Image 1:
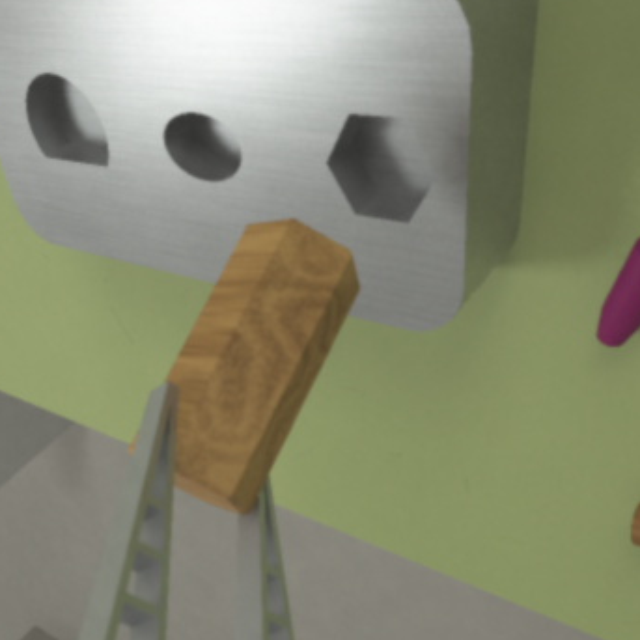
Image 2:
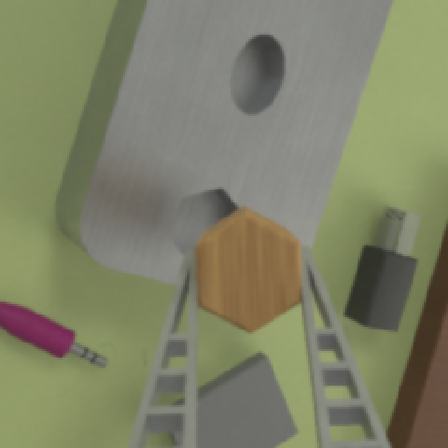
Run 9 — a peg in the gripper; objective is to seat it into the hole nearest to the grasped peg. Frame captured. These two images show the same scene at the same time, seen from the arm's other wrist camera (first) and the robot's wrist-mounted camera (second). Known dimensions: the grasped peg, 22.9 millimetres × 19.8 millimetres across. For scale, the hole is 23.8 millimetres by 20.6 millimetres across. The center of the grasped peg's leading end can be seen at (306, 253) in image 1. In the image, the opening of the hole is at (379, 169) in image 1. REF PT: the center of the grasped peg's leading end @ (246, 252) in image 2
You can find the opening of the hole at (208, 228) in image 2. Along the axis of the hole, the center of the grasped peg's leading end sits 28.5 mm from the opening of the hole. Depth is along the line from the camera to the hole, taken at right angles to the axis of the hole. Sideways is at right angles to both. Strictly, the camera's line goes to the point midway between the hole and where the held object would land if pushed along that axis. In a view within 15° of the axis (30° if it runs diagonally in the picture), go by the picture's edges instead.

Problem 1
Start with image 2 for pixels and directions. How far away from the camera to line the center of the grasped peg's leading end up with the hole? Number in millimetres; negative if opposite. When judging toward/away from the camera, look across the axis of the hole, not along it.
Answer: 1.9
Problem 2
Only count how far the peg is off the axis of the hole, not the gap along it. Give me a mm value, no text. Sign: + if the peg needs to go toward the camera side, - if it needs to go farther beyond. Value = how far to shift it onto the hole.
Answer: -1.9
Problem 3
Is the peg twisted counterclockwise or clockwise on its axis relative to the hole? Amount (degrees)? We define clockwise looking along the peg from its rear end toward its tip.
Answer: Counterclockwise, 20°
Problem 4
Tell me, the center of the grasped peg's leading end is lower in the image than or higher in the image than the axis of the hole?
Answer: Lower
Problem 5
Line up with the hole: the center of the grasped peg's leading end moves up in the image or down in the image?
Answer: Up
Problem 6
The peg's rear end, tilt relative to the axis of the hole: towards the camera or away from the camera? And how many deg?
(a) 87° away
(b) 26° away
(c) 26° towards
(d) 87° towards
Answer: c
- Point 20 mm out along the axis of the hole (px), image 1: (324, 218)
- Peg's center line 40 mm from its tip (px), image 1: (203, 454)
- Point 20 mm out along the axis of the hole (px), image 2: (239, 242)
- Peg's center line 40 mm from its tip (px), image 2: (248, 271)
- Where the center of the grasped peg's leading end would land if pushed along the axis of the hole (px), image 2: (200, 230)
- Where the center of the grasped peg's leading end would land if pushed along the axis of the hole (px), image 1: (385, 180)
